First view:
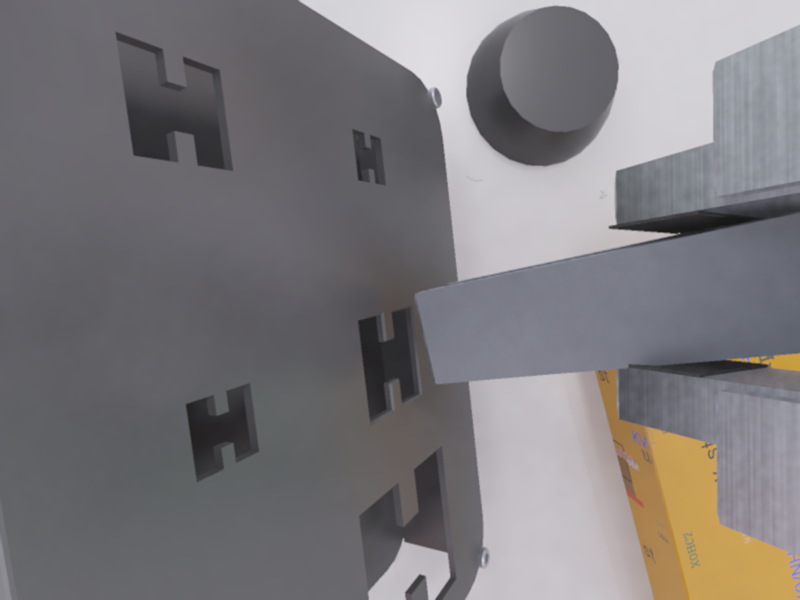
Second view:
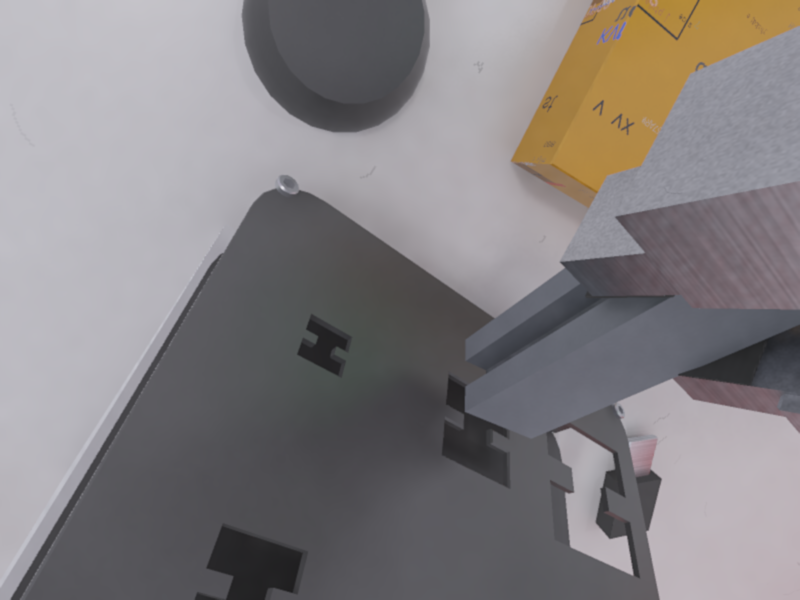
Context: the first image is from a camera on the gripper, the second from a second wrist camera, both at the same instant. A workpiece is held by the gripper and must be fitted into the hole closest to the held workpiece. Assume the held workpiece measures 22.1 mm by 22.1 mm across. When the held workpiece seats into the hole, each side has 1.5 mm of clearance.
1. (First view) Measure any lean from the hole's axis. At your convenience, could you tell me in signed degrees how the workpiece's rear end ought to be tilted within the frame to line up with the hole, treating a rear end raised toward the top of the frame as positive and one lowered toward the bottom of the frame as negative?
-6.0°
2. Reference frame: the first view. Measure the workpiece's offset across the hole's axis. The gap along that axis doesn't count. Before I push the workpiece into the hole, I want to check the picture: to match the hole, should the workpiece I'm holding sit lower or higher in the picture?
lower
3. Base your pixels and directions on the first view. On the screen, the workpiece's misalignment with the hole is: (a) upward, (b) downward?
(a) upward
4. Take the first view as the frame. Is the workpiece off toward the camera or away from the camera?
away from the camera
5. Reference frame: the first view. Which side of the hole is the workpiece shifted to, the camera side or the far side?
The far side, 3.4 mm.
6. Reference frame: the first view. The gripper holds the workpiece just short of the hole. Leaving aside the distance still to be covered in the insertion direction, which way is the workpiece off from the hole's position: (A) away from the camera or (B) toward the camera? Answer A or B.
A
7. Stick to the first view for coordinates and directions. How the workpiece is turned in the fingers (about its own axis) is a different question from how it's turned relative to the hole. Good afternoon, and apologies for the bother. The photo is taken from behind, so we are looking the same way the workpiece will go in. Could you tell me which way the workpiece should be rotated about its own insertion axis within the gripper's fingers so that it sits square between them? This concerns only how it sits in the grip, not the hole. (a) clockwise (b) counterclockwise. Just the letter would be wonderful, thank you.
a
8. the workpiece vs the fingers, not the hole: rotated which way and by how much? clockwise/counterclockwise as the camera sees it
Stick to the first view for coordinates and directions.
counterclockwise, 8.4°
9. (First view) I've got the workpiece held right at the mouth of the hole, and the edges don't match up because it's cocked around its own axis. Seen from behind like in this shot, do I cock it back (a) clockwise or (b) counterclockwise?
a
